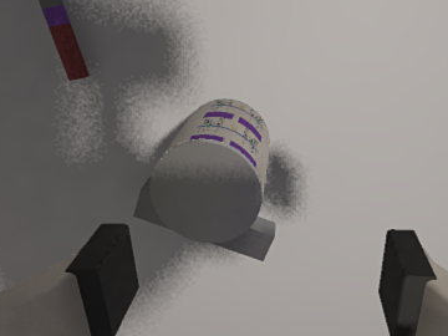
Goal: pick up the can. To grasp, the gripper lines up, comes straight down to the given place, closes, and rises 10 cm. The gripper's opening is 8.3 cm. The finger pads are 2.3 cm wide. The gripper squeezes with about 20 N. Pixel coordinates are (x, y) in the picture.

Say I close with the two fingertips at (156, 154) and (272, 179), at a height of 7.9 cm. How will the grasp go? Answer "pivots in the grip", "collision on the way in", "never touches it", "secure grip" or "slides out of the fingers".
secure grip
